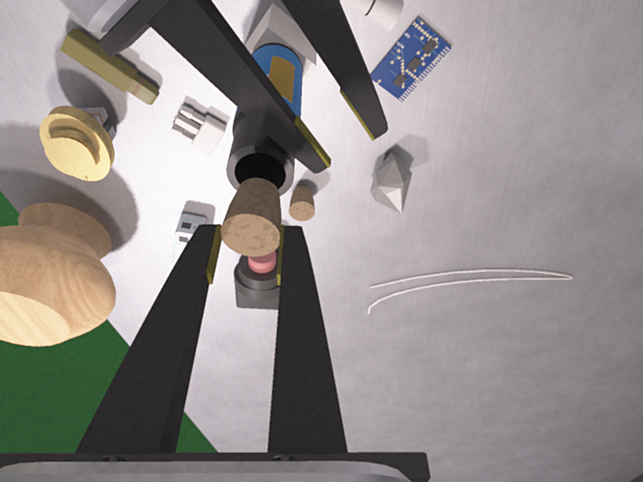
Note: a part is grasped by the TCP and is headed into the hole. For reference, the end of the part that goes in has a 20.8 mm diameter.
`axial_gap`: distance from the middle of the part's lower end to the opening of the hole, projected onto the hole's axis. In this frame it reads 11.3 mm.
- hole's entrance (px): [260, 174]
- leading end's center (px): [258, 195]
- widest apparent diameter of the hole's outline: 52 px
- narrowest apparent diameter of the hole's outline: 41 px
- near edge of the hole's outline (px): [263, 153]
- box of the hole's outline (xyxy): [234, 152, 286, 194]
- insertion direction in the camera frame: [-0.01, -0.72, 0.69]
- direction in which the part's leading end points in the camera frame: [0.03, -0.72, 0.70]
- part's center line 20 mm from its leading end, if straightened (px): [253, 229]
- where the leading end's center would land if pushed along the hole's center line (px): [261, 177]
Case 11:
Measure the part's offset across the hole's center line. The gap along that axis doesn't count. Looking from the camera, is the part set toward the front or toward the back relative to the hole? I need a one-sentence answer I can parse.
It is set toward the back.
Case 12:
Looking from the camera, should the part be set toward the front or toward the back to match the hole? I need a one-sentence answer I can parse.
It should be set toward the front.
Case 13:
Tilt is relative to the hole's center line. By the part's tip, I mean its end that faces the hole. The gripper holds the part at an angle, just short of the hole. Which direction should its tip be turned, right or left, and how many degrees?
Left, 2 degrees
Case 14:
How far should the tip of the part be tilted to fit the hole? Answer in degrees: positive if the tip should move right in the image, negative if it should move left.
-2°
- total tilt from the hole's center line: 2 degrees
